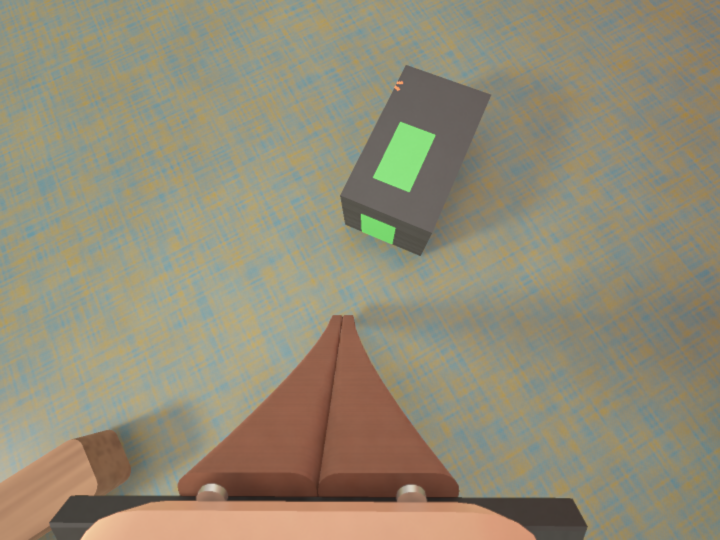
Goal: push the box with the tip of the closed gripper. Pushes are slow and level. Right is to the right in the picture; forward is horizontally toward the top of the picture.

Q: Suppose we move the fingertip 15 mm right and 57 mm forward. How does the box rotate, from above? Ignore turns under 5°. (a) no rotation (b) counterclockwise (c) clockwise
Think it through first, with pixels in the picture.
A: The push goes from [343, 321] to [379, 189].
In the picture, it goes mostly up.
The center of mass is at [413, 163]. Projected to the push's height, it's at [411, 174].
The push's line passes left of the center of mass.
Pushing up, left of the center of mass, turns it clockwise.
Answer: c

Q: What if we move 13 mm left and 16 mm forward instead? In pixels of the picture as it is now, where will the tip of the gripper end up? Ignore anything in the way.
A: [311, 281]

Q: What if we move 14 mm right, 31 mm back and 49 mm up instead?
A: [386, 430]

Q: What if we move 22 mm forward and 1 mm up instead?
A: [343, 265]

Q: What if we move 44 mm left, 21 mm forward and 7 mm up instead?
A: [230, 264]
